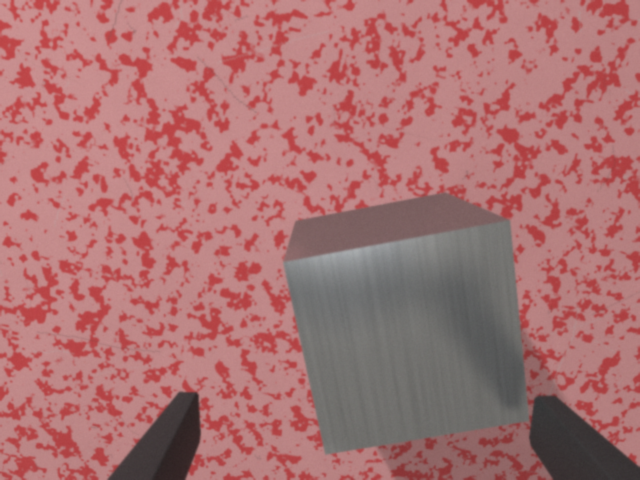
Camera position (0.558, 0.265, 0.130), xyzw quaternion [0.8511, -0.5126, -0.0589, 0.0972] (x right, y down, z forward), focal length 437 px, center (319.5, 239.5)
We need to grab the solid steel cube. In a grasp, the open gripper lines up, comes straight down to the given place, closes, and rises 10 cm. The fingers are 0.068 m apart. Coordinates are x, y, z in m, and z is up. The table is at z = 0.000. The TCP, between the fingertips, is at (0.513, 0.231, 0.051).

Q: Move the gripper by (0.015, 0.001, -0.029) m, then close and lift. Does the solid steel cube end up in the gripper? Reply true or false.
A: true

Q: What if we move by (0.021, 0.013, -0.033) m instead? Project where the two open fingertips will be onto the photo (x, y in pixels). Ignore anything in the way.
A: (220, 255) and (475, 258)

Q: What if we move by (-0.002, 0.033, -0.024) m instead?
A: (100, 308) and (371, 311)

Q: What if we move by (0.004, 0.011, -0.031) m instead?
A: (200, 316) and (452, 318)

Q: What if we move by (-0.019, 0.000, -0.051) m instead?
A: (217, 363) and (425, 366)

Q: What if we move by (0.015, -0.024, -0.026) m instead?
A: (333, 345) and (593, 347)
